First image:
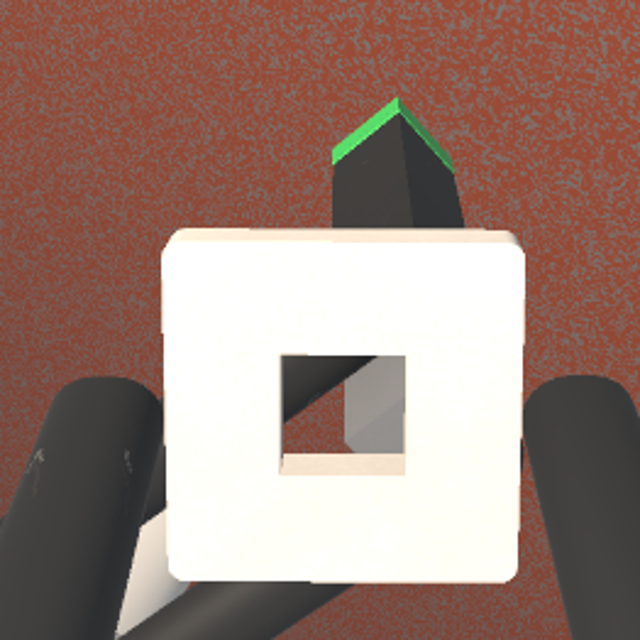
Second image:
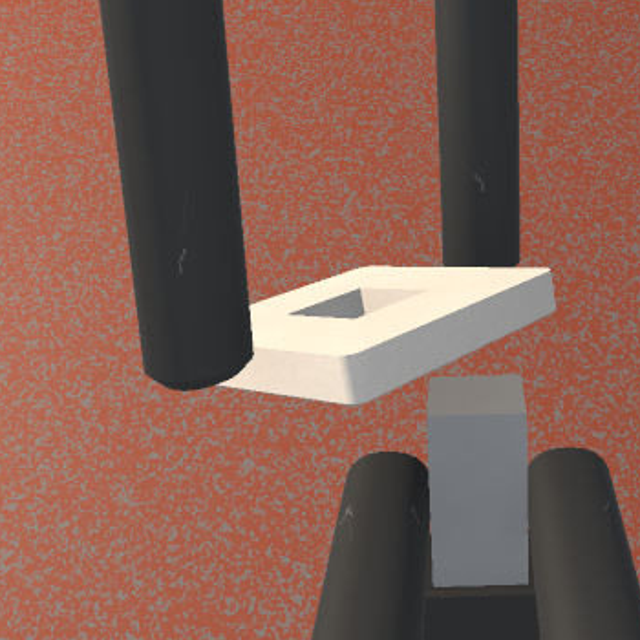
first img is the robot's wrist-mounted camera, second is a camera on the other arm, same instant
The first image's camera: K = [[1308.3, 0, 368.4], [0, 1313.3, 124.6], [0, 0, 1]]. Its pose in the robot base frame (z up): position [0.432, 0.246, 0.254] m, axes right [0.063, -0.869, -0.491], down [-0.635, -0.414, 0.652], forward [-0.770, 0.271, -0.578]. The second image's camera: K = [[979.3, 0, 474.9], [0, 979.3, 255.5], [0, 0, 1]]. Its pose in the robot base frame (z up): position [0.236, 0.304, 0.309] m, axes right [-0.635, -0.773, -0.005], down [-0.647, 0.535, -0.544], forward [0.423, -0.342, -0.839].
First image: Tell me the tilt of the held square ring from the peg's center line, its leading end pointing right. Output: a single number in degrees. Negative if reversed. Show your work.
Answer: Leading end at [344, 395]
10 mm back along its center line: [342, 430]
If it were straight, that would be at [344, 443]
The difference has a component of 0.9 px left
At about 9.25 px/mm, that's 0.9 / 9.25 = 0.1 mm
Its tail end leans asin(0.1 / 10) = 1° that way, so its leading end points right
Answer: +1
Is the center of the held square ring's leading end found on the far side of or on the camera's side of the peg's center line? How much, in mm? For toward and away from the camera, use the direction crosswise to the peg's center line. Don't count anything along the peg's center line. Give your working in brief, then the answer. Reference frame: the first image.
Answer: The first image: leading end at [344, 395], peg at [421, 446]
The second image: leading end at [365, 343], peg at [475, 394]
Let g be the gap along the axis, d the offset away from the first image's camera, and s the offset to the right in the first image
s ≈ -8.9 mm
In the first image it looks -6.5 mm out along the axis: 0.54 g + 0.84 d + 0.04 s = -6.5
In the second image it looks 7.3 mm out along the axis: 0.92 g - 0.24 d + 0.32 s = 7.3
Solving: g = 7.8 mm, d = -12.3 mm
Answer: Camera's side, 12.3 mm
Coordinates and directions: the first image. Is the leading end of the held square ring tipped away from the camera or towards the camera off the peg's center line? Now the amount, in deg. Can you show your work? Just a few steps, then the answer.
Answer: Leading end at [344, 395]
10 mm back along its center line: [342, 430]
If it were straight, that would be at [344, 443]
The difference has a component of 13.0 px towards the camera
At about 8.07 px/mm, that's 13.0 / 8.07 = 1.6 mm
Its tail end leans asin(1.6 / 10) = 9° that way, so its leading end points away from the camera
Answer: Away, 9°
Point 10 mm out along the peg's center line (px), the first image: [426, 494]
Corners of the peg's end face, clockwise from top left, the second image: [429, 377], [520, 374], [526, 413], [426, 416]
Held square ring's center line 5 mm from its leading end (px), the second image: [358, 309]
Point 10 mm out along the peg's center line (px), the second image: [474, 327]
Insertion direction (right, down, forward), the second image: [0.02, 0.96, 0.27]
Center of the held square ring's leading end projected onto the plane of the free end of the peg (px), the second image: [368, 396]
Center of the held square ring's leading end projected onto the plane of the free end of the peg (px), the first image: [344, 362]
